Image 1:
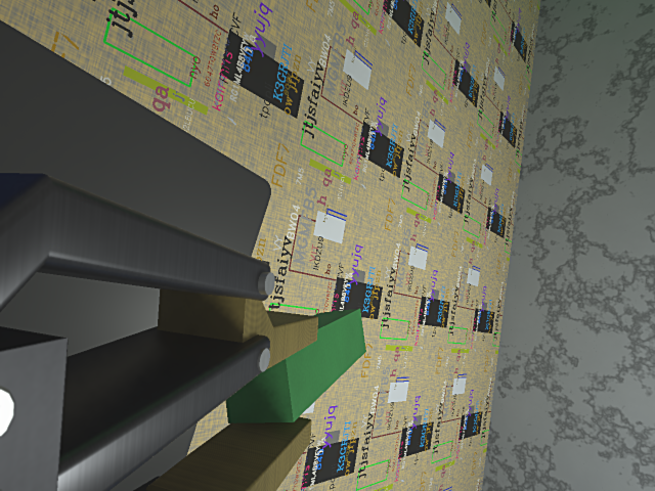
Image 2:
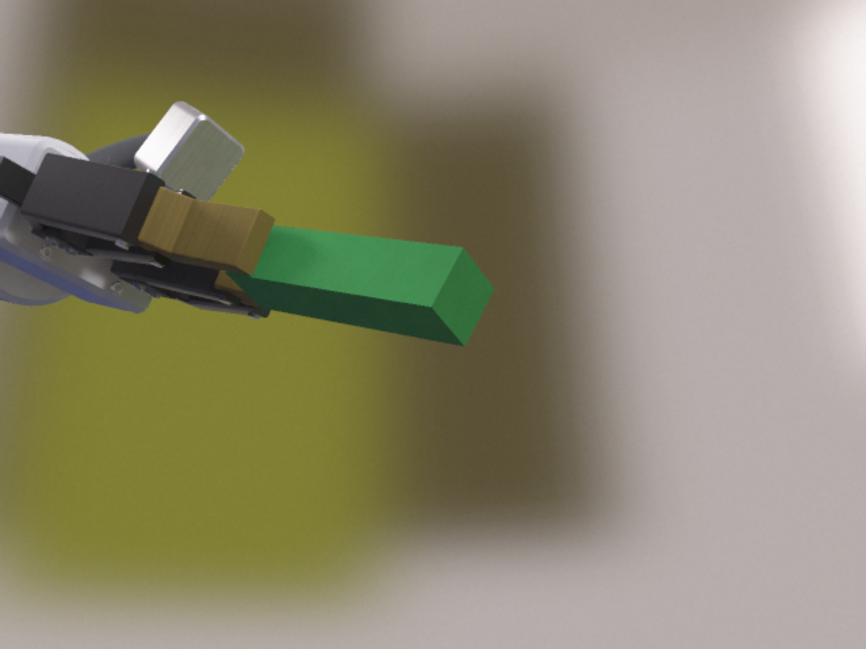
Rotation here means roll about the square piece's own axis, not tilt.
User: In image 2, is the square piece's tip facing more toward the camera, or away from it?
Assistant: Toward
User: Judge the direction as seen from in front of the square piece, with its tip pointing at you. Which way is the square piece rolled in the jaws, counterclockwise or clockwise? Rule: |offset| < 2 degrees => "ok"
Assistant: Clockwise
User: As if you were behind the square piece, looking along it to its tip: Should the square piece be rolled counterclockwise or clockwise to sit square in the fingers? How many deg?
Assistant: Clockwise, 12 degrees
